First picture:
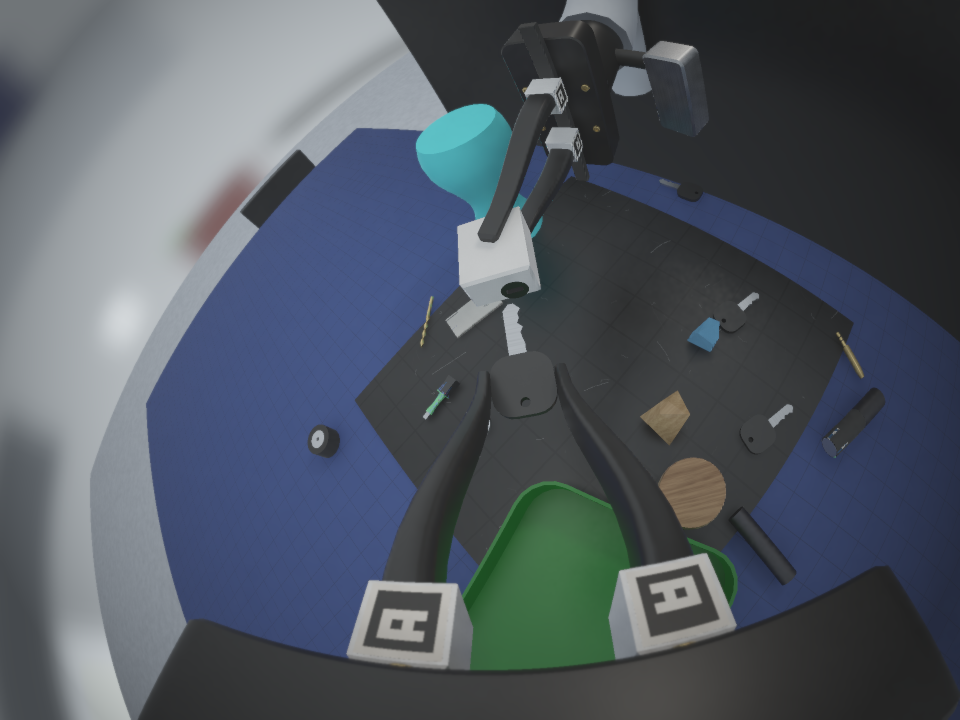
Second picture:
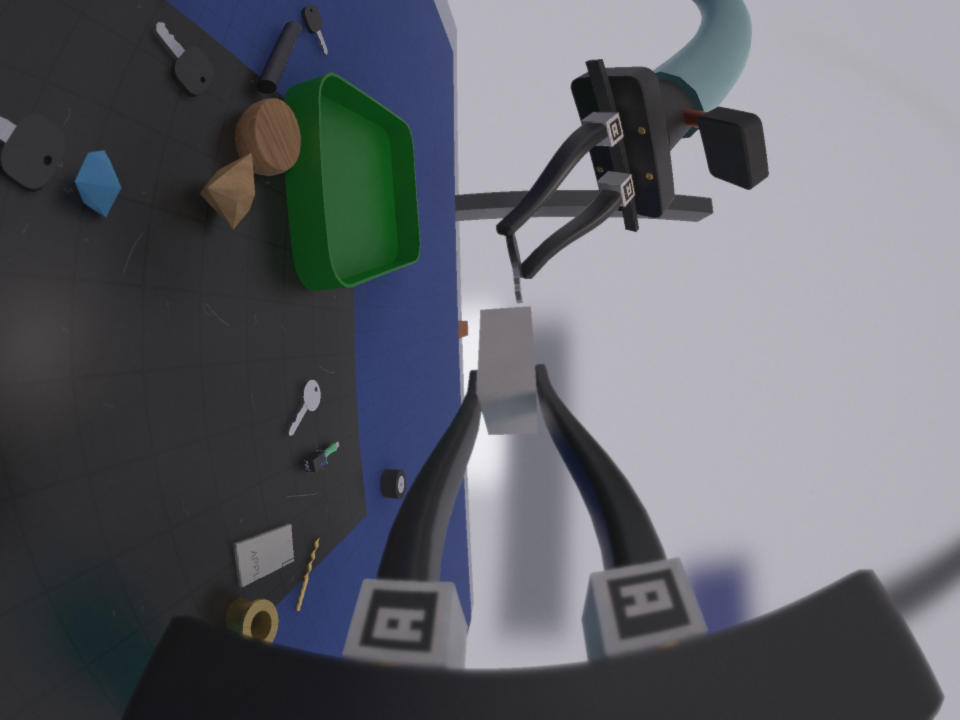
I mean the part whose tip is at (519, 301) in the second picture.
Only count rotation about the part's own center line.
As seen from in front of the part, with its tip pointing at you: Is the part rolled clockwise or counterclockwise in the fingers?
Clockwise
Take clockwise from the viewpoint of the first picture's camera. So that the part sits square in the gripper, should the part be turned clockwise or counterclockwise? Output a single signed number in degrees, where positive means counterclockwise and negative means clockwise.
-7.4
